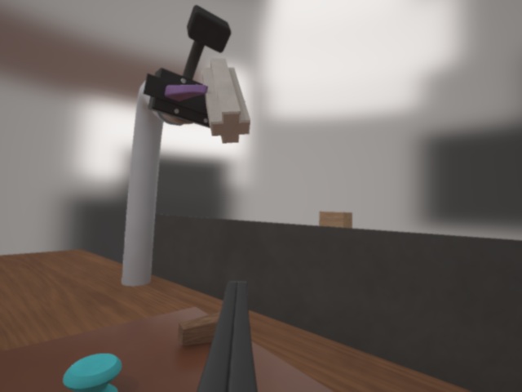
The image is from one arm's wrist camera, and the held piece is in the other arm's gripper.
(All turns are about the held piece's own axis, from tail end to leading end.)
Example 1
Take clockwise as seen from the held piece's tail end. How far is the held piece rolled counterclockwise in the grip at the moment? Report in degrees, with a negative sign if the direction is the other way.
-25

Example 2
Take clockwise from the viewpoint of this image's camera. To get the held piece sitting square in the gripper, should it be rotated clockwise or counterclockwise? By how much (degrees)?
25° clockwise
